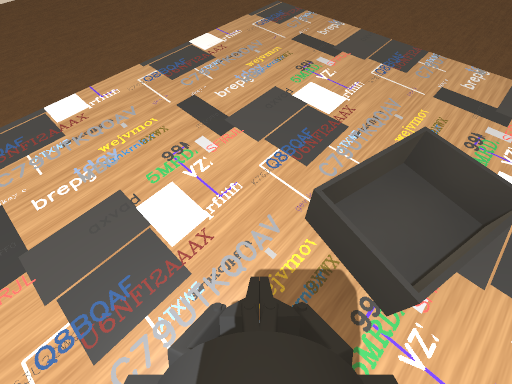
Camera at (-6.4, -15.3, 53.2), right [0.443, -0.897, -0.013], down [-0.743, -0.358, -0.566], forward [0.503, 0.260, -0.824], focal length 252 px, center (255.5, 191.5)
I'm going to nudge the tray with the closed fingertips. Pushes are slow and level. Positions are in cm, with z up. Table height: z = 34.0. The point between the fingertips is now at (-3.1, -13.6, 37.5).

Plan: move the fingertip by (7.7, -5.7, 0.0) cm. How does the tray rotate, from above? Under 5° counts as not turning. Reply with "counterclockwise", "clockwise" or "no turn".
no turn
